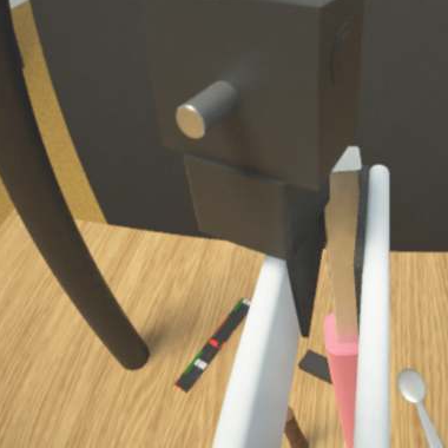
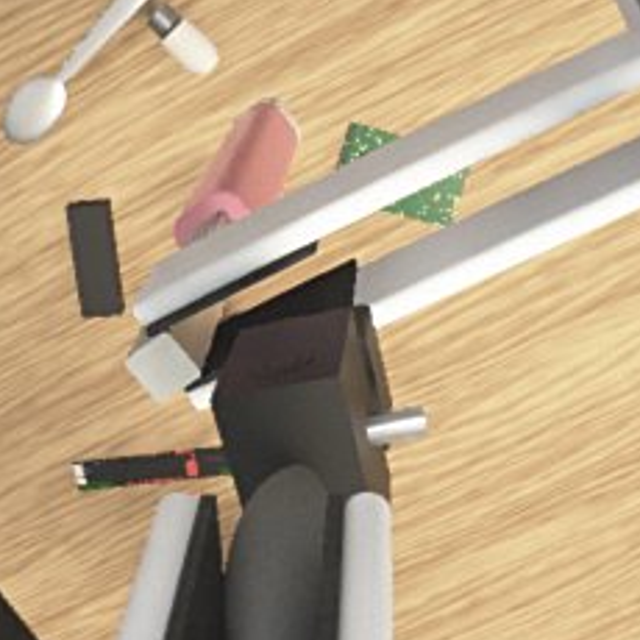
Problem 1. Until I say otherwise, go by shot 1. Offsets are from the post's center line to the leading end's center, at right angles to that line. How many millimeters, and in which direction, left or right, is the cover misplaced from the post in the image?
13.8 mm, left
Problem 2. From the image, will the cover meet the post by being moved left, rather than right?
No
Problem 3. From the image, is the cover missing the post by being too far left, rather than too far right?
Yes
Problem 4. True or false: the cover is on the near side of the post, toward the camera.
True
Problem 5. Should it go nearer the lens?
No
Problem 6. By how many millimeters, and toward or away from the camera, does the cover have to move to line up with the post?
19.7 mm away from the camera.
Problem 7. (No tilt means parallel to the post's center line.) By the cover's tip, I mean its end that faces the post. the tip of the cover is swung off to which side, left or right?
left
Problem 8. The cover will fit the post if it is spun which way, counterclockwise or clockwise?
counterclockwise
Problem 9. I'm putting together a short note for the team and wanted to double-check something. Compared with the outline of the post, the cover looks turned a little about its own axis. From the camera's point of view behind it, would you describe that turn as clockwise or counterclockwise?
Clockwise
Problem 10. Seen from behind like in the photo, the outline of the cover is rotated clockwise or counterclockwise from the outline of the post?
clockwise
